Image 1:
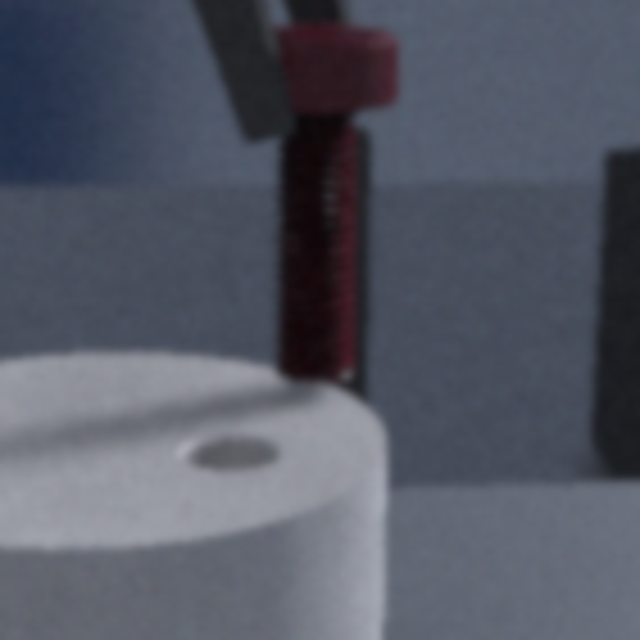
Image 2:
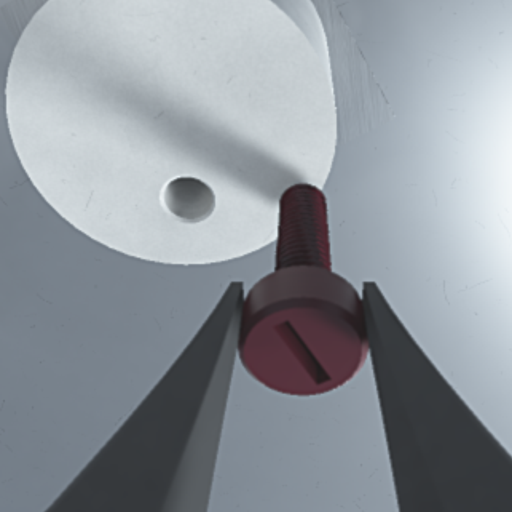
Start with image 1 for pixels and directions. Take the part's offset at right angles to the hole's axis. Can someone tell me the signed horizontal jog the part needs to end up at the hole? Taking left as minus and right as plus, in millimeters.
-16 mm

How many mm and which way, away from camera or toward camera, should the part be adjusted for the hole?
35 mm toward the camera.
